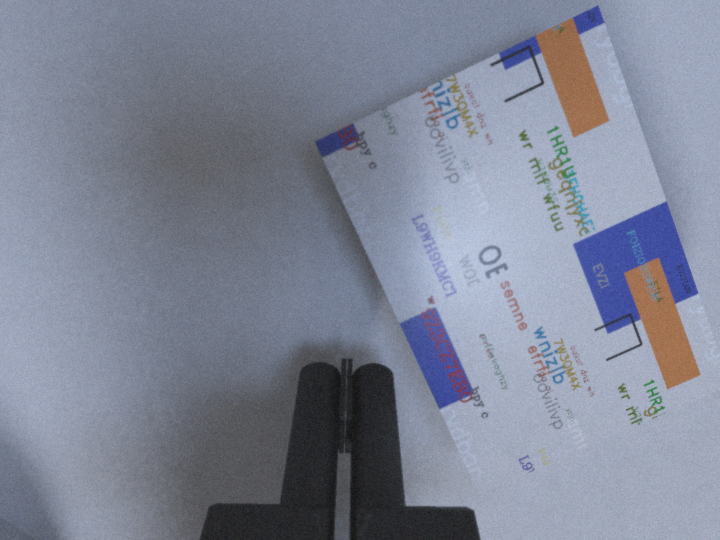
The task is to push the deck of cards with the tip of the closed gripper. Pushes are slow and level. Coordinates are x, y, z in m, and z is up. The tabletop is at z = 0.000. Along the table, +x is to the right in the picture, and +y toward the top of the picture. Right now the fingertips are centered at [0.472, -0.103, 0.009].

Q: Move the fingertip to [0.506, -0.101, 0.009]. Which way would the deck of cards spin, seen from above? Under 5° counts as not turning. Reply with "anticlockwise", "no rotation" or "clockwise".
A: anticlockwise
